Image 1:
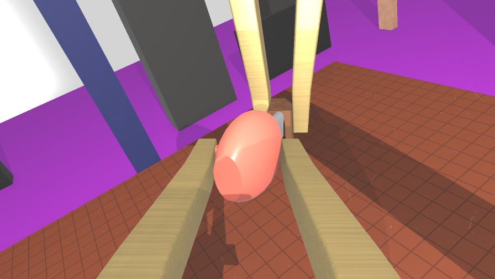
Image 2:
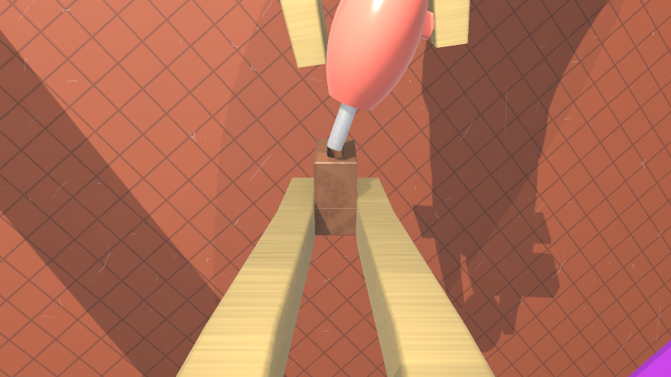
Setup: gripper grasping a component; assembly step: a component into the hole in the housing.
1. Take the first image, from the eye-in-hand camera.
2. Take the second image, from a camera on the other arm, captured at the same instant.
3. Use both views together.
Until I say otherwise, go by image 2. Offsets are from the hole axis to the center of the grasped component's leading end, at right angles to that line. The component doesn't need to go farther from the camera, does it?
Yes, it does.
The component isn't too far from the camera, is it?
No, it isn't.
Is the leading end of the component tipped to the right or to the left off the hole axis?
left
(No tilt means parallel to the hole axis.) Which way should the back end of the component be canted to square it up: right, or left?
It should be canted left.
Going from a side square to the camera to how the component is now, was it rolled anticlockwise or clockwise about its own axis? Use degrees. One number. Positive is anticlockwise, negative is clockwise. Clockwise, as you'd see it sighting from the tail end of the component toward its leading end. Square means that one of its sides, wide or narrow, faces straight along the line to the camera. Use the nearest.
1
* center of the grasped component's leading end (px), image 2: (335, 143)
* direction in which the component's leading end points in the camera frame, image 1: [0.47, -0.44, 0.77]
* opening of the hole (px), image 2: (335, 149)
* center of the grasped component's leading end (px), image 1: (279, 124)
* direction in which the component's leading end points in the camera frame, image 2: [-0.33, 0.89, 0.32]
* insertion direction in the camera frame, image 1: [0.15, -0.40, 0.90]
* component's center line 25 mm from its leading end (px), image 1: (258, 147)
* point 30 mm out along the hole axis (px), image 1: (276, 158)
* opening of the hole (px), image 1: (280, 132)
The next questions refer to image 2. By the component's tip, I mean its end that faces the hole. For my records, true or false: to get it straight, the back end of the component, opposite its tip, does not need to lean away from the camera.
True
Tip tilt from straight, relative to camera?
4° toward the camera.
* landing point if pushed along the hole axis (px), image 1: (280, 122)
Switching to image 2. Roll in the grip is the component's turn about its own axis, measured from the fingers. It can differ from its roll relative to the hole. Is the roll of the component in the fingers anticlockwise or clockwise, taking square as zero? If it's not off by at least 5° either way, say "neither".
neither
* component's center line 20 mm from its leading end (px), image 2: (358, 78)
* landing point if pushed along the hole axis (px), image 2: (335, 155)
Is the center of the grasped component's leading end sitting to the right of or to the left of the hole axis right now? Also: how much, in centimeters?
0.0 cm
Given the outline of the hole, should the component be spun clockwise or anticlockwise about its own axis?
anticlockwise
